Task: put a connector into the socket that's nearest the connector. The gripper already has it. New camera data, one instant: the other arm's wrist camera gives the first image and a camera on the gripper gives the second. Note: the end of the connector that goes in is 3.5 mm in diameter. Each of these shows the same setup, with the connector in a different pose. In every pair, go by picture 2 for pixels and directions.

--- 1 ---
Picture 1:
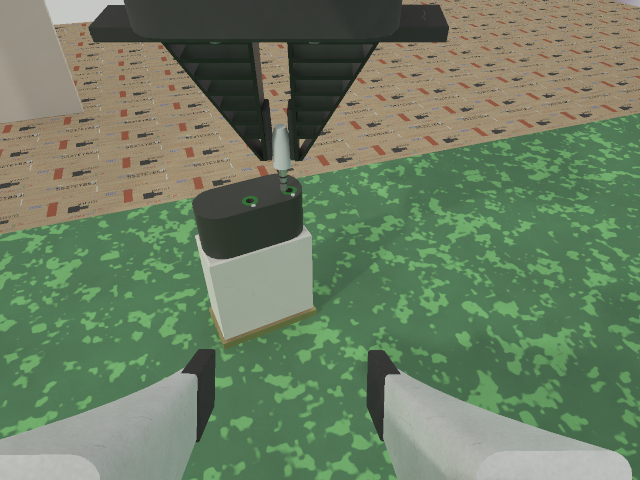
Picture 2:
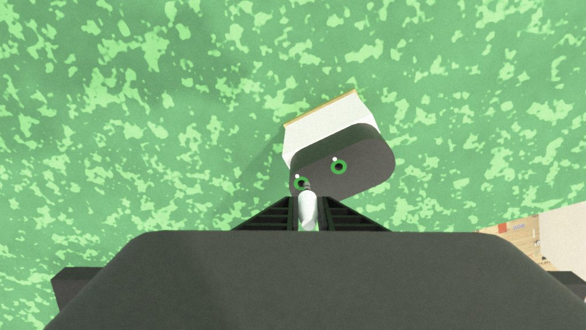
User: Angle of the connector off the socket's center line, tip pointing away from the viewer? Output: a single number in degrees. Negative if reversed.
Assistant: 0
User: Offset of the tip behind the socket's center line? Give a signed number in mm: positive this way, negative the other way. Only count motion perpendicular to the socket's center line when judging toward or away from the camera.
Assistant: +0.3
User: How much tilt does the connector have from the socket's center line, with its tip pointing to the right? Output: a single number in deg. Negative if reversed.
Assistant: 0
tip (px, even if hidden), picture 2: [306, 183]
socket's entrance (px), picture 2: [301, 183]

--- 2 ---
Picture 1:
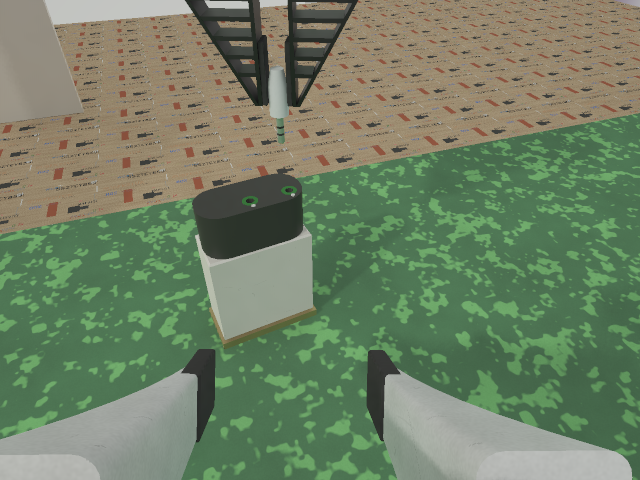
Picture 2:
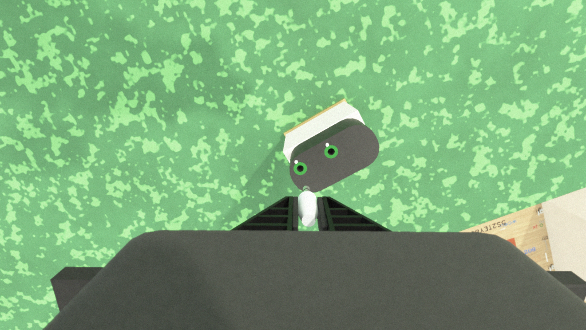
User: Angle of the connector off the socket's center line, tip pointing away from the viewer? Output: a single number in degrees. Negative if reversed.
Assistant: 0
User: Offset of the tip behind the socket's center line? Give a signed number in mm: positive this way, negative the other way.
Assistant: +2.5
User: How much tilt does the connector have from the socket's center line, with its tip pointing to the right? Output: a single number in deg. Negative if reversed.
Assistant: 0
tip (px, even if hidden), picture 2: [306, 188]
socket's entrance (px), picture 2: [300, 168]

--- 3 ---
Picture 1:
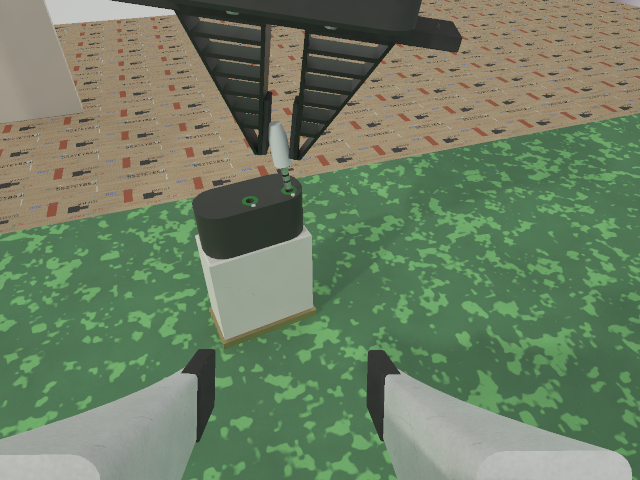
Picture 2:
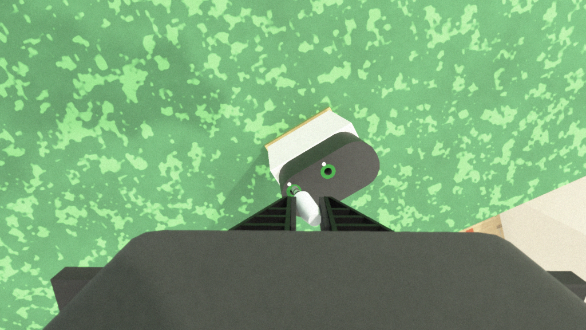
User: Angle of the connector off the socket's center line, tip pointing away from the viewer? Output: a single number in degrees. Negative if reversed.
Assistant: -2
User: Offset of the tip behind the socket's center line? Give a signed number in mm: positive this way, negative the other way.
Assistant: -2.8
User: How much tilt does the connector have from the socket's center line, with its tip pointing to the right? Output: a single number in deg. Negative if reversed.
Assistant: -7
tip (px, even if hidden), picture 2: [294, 188]
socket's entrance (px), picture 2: [293, 191]

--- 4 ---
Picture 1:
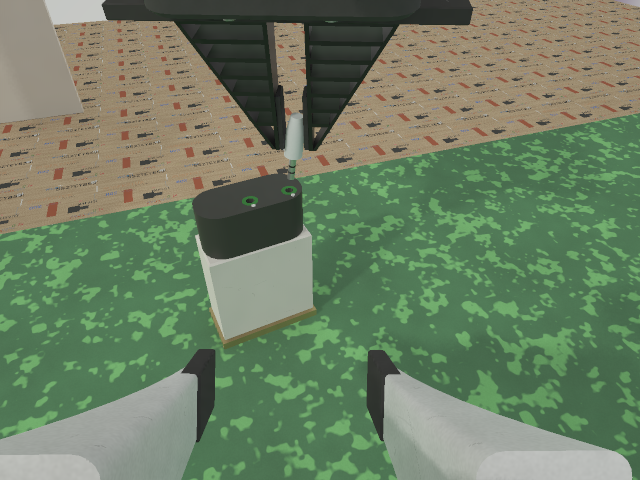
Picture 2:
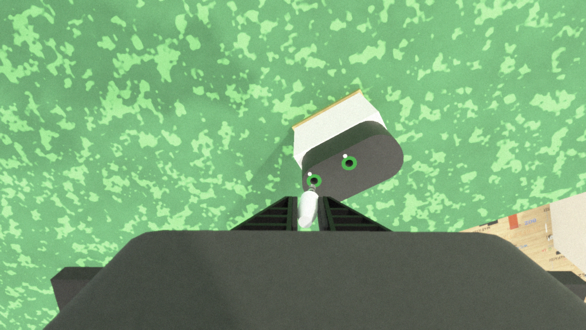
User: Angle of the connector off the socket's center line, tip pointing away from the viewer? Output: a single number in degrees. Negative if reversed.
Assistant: +4
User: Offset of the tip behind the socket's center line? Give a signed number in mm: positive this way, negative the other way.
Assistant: -0.3
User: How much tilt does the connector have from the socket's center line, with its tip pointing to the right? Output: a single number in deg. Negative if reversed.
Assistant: +7
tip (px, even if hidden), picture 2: [312, 186]
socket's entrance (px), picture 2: [314, 180]
